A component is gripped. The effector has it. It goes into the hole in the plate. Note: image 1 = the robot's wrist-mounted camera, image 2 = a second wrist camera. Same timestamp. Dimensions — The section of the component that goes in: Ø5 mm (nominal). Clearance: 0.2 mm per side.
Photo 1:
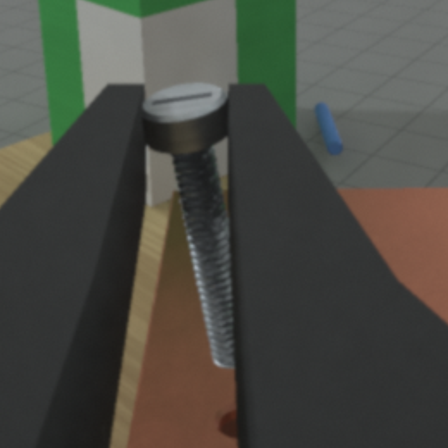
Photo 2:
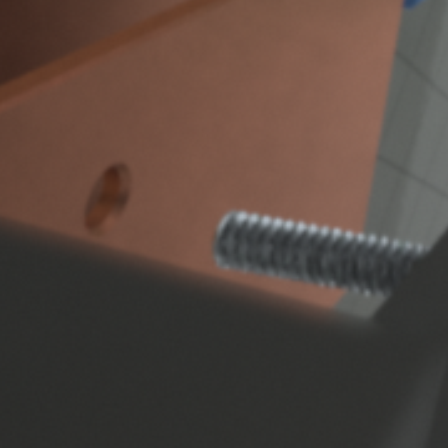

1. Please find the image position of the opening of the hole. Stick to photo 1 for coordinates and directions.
(240, 420)

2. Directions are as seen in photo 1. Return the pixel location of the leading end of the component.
(233, 356)

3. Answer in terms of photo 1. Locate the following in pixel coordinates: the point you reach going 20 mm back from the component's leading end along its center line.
(203, 208)

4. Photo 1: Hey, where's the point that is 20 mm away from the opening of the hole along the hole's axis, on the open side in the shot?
(236, 280)

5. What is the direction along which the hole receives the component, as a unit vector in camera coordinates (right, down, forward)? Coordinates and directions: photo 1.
[0.03, 0.94, 0.33]

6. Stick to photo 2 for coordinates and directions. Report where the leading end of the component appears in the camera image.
(226, 238)

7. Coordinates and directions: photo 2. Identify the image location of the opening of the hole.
(108, 199)

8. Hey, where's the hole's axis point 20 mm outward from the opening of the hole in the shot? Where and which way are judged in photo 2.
(346, 271)

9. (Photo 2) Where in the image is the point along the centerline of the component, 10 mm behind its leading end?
(346, 260)

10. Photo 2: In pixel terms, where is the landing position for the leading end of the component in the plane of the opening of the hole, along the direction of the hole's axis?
(98, 200)

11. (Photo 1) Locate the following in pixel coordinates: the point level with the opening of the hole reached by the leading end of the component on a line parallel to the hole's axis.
(235, 428)

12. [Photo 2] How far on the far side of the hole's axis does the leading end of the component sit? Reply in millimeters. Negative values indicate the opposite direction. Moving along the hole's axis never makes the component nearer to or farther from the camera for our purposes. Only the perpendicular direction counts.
-1.5

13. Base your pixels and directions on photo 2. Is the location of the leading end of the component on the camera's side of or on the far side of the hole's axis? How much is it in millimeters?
1.5 mm to the camera's side

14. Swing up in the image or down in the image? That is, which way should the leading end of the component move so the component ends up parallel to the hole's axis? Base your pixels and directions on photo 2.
up

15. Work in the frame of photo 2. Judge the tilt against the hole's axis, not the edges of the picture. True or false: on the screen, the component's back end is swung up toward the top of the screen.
True

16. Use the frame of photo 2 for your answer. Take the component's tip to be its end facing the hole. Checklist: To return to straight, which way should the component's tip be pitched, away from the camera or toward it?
The tip should be pitched 4.8° toward the camera.

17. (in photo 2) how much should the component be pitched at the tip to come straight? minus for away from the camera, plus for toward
+4.8°

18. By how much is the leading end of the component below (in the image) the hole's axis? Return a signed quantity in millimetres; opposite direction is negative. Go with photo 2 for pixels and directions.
0.3

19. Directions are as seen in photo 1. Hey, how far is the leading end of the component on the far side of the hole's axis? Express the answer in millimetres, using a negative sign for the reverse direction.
-1.4

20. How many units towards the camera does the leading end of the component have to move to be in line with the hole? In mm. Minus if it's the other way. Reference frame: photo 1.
-1.4
